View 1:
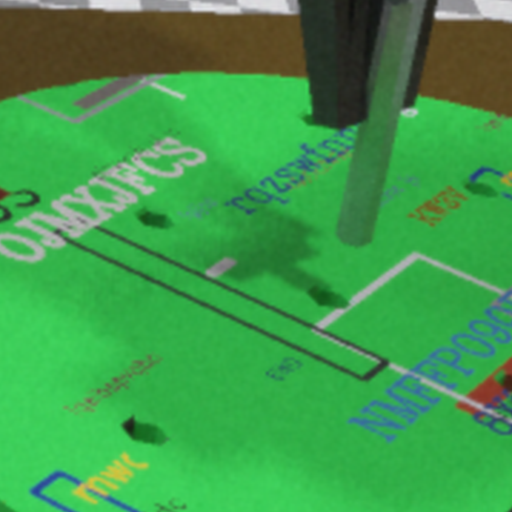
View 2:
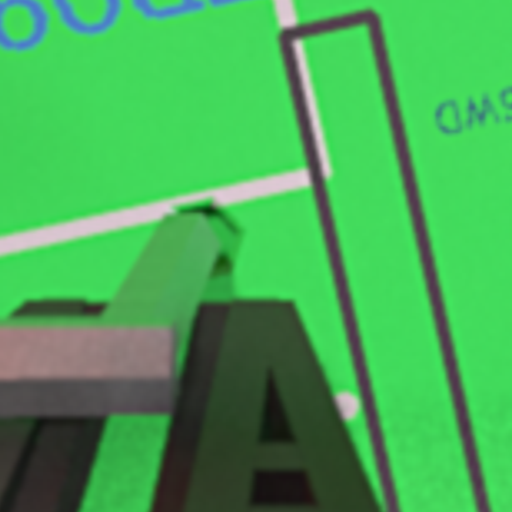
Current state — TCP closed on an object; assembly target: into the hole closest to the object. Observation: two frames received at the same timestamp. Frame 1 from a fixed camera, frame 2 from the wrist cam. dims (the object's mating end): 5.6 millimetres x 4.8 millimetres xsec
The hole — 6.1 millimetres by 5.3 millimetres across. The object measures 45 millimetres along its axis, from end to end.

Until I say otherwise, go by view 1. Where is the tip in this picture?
(353, 239)

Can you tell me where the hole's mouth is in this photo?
(330, 296)

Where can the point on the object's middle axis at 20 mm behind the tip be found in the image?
(378, 121)

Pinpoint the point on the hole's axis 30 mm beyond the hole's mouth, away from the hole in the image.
(371, 120)

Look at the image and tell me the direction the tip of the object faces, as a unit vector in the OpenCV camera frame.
[-0.11, 0.91, 0.40]

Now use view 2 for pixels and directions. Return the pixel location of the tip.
(184, 243)

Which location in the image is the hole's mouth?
(200, 239)

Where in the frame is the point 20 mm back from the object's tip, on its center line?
(160, 292)

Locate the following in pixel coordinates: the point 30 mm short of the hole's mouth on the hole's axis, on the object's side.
(160, 309)

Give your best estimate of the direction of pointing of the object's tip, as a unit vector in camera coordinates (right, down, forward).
[-0.02, -0.08, 1.00]

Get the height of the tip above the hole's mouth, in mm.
10.6

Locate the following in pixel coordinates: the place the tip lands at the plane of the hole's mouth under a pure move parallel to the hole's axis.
(196, 223)

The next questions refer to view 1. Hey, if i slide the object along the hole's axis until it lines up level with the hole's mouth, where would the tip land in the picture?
(338, 300)

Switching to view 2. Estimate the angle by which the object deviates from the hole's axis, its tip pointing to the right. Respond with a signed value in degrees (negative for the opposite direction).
-1

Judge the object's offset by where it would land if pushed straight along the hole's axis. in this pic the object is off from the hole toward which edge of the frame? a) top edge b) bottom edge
a

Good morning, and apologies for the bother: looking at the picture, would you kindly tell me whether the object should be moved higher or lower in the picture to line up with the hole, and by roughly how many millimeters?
Lower, by 1.3 mm

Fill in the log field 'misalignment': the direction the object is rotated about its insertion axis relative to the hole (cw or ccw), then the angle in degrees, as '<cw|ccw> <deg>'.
cw 13

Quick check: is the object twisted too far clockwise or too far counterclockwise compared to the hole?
clockwise
